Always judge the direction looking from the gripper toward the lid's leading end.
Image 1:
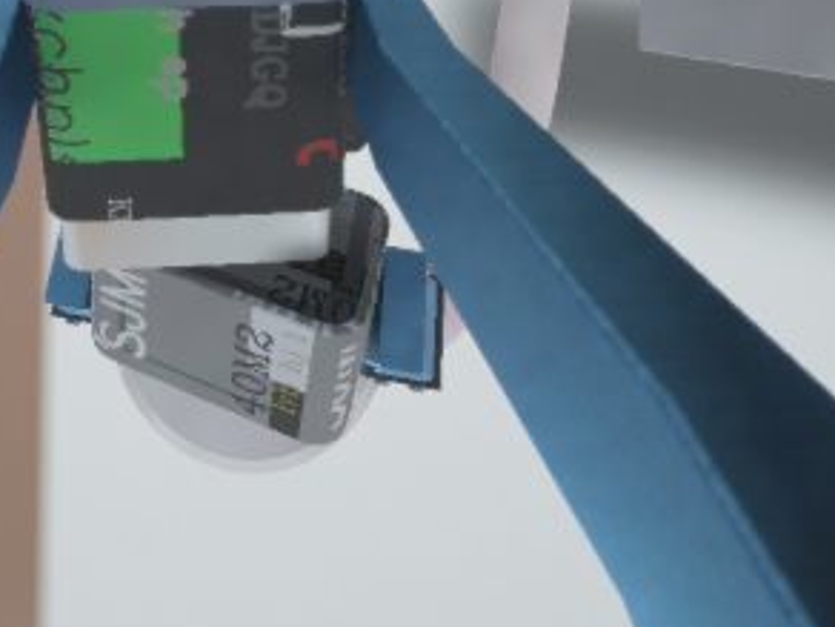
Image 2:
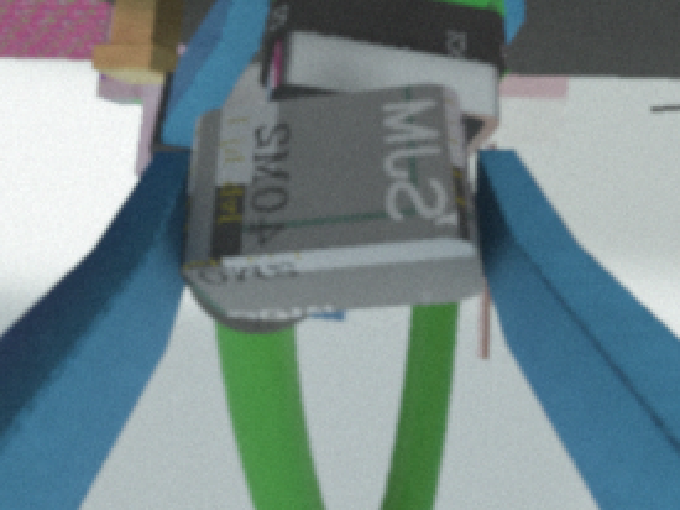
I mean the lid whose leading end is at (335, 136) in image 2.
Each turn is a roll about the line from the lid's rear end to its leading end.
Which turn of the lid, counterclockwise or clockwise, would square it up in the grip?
Clockwise

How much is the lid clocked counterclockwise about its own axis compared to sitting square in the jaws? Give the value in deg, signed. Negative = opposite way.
12
